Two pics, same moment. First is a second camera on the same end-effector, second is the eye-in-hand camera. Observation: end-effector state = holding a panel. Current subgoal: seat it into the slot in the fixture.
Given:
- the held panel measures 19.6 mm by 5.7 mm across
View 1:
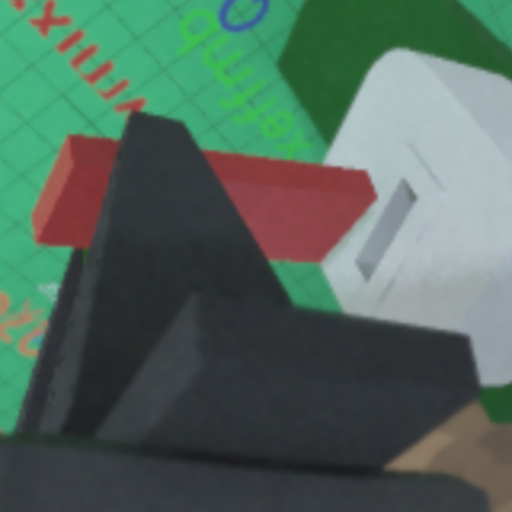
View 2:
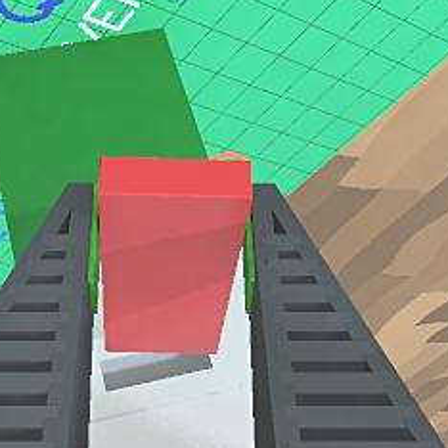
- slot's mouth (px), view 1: [385, 230]
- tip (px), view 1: [344, 218]
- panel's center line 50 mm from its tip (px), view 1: [68, 192]
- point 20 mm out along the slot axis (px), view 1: [289, 218]
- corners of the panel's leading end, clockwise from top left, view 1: [368, 170], [379, 197], [320, 263], [311, 237]
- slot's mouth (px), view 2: [156, 364]
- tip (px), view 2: [161, 338]
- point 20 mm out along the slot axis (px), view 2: [157, 313]
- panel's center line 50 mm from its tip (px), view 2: [174, 187]
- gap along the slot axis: 0.009 m
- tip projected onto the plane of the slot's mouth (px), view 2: [160, 360]
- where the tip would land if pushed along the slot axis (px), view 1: [385, 224]

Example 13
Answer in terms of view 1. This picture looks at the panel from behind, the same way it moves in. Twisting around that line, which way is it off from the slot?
Clockwise.

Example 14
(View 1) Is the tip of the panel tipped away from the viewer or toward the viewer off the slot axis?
away

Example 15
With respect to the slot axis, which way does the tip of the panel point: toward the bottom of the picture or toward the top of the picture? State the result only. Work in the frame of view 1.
up

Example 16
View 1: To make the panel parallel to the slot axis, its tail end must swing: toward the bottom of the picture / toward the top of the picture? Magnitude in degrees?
up, 2°
